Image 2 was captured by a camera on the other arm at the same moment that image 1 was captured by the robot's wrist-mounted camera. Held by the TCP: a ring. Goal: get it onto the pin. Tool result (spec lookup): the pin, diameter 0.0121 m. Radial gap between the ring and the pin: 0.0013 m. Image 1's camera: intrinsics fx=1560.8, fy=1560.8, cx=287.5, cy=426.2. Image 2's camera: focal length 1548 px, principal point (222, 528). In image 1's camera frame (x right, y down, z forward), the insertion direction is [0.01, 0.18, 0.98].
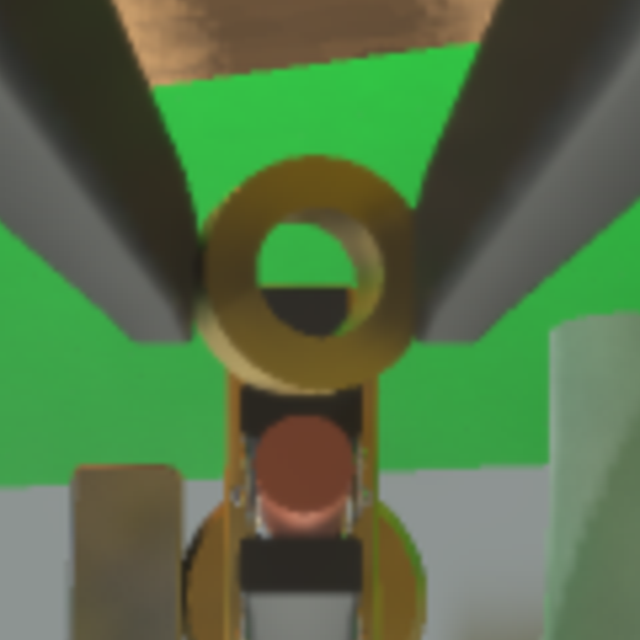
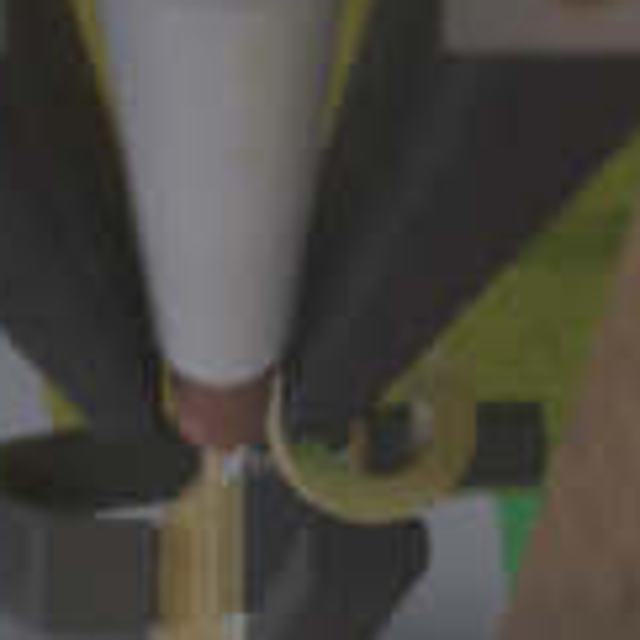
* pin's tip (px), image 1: (304, 463)
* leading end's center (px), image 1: (297, 284)
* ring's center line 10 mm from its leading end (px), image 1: (320, 272)
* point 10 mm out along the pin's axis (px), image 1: (304, 449)
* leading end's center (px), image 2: (379, 422)
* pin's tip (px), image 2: (222, 404)
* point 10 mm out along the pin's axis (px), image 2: (222, 421)
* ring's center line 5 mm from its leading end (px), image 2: (370, 420)
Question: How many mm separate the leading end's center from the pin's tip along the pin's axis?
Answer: Unclear from this far: roughly 1 to 20 mm. A closer look would settle it.
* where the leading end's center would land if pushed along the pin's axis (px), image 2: (384, 412)
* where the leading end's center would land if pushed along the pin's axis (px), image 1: (297, 298)
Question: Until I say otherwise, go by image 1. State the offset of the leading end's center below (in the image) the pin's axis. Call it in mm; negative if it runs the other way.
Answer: -21
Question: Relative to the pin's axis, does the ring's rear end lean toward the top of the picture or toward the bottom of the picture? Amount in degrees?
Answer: down, 8 degrees
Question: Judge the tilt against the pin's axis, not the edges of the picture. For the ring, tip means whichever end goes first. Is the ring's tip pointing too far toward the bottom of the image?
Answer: No
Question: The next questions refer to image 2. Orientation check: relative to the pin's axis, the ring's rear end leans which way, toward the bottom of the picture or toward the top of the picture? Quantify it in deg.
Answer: up, 16 degrees
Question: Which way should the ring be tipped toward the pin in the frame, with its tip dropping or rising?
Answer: rising
